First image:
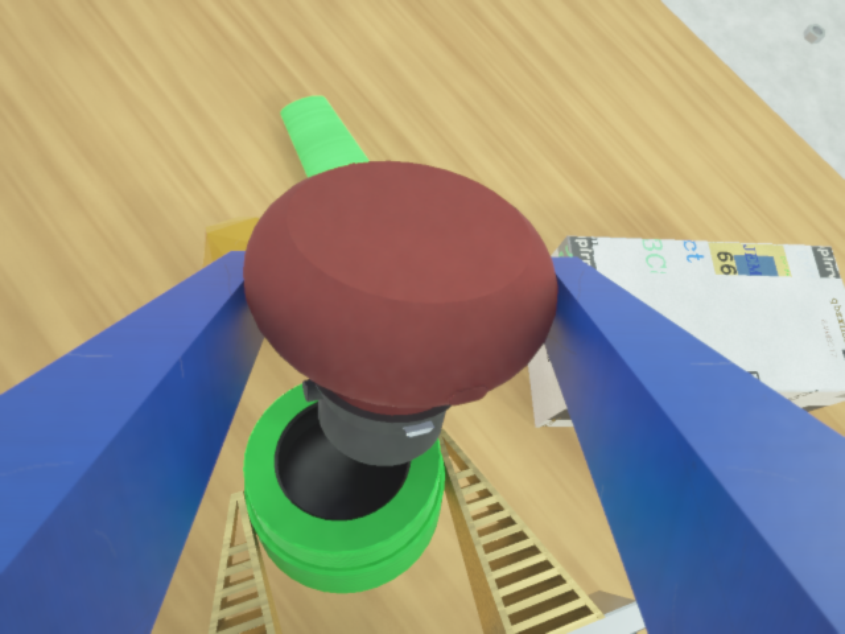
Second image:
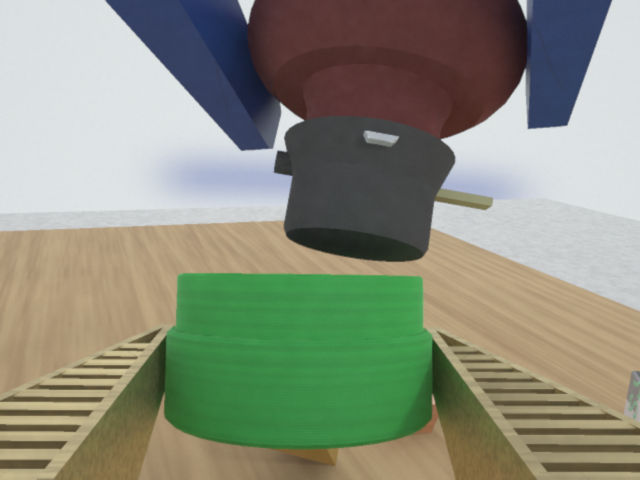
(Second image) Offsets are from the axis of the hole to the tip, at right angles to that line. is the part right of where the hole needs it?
yes
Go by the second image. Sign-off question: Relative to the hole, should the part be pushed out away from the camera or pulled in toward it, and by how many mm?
In toward the camera, 3.8 mm
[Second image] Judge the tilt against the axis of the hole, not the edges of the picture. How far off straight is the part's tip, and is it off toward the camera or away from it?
8°, toward the camera
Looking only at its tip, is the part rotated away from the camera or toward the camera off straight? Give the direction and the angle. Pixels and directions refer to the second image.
Toward the camera, 8°
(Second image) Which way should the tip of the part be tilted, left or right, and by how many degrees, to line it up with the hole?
Right, 9 degrees
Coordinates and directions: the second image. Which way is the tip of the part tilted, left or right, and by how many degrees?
Left, 9 degrees
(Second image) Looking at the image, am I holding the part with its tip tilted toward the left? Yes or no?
Yes
